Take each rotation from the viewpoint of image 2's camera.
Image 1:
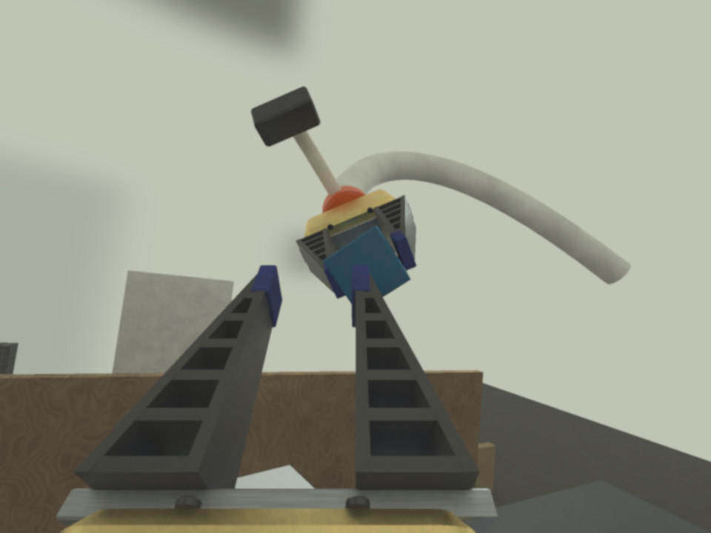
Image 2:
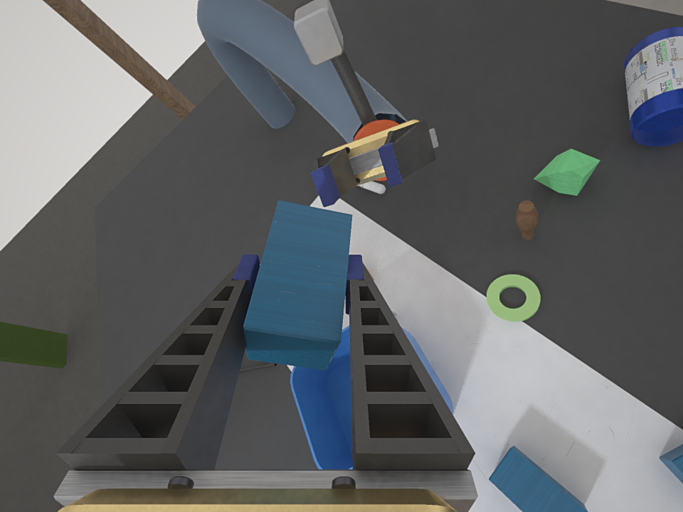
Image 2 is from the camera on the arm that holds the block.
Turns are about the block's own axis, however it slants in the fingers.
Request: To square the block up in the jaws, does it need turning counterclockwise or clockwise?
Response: counterclockwise
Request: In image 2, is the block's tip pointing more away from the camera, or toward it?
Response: away
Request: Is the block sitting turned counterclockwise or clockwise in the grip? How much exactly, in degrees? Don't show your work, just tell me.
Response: clockwise, 11°
